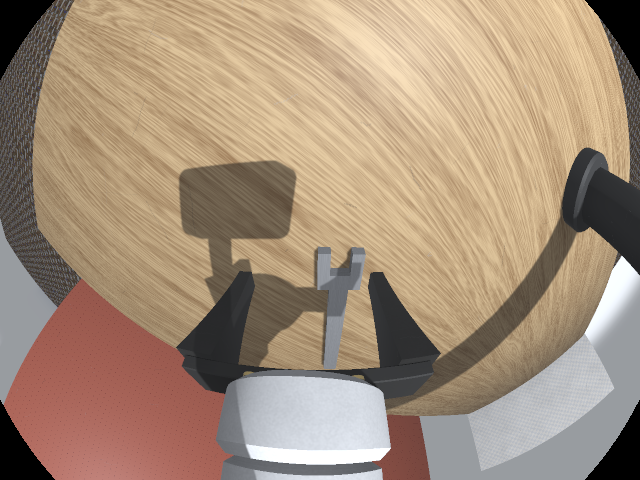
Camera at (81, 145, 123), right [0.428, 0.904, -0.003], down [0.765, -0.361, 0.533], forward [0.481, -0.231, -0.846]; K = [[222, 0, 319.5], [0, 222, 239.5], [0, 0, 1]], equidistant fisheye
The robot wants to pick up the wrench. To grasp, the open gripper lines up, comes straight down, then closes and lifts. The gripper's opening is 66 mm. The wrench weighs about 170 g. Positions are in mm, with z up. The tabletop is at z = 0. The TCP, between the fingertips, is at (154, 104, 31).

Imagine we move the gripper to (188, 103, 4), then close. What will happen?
It's held firmly, and lifts cleanly.

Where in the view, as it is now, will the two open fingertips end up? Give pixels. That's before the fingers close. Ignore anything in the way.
(286, 286) and (374, 286)

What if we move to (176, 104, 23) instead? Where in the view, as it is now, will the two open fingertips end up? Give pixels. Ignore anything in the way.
(275, 293) and (376, 293)
